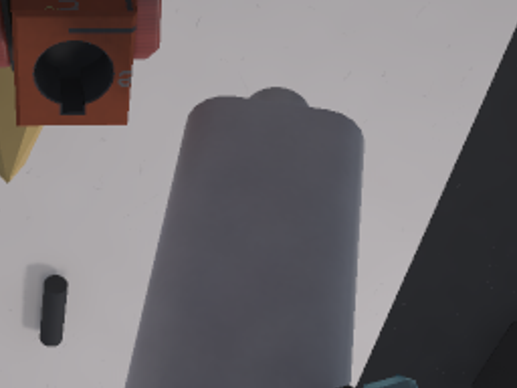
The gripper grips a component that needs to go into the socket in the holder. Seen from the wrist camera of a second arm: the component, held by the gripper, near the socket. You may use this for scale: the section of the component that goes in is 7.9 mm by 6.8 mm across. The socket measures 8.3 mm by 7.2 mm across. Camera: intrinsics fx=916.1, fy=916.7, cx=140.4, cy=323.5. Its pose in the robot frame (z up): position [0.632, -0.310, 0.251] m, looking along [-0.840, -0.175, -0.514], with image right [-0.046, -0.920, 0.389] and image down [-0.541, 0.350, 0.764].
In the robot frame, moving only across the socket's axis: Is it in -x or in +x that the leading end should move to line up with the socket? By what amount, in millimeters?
+x, 6.5 mm

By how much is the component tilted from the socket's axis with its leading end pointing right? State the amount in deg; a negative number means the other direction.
+16

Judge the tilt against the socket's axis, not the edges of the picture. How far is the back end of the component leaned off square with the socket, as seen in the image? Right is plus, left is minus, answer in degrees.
-16°

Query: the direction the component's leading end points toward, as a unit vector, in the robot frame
[-0.07, -0.55, -0.83]

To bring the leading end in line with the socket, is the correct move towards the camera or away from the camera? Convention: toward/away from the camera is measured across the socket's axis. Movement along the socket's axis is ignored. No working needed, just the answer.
Towards

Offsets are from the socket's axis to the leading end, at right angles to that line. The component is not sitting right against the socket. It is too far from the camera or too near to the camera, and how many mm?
Too far from the camera, by 8.9 mm.

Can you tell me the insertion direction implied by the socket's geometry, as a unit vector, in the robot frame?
[-0.04, -0.29, -0.96]

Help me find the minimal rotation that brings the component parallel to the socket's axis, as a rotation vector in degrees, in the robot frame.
[16, -2, 0]

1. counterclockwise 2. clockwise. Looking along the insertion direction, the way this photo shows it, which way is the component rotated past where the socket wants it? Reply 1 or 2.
1

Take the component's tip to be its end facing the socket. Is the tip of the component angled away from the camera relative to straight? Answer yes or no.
yes

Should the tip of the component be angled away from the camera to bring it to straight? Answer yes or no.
no
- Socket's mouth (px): (73, 74)
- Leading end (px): (276, 114)
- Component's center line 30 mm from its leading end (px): (240, 364)
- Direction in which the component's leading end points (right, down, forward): [0.18, -0.79, 0.59]
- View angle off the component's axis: 40 degrees
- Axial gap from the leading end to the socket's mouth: 1.1 mm
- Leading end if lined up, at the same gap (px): (74, 82)
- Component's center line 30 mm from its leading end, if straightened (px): (348, 372)
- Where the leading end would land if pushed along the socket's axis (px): (274, 106)
